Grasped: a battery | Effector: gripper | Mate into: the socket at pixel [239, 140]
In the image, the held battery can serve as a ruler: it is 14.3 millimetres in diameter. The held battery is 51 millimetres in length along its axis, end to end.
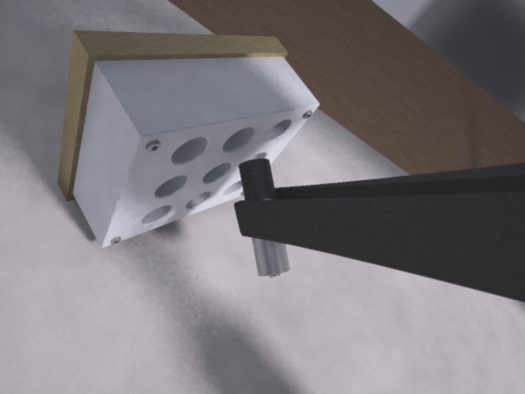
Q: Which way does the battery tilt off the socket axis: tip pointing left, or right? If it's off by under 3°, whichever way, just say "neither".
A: right
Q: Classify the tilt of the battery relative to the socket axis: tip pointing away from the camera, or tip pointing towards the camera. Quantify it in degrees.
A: towards, 4.6°
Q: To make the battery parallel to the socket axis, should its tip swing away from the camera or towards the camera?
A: away
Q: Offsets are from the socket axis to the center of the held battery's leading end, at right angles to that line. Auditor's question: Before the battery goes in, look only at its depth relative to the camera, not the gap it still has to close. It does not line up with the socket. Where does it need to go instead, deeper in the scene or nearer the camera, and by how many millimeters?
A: Nearer the camera, 13 mm
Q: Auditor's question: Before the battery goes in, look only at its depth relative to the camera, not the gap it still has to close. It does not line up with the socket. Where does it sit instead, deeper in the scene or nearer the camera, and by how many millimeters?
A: Deeper in the scene, 13 mm
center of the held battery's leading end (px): (253, 162)
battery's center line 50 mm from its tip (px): (274, 273)
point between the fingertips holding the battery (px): (255, 210)
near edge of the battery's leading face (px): (251, 159)
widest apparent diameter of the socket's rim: 36 px
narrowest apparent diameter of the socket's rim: 14 px
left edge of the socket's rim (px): (224, 150)
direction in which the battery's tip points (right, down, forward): [-0.18, -0.97, 0.13]
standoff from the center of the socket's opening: 7 mm
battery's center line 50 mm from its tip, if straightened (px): (318, 255)
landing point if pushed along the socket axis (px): (245, 149)
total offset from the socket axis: 13 mm
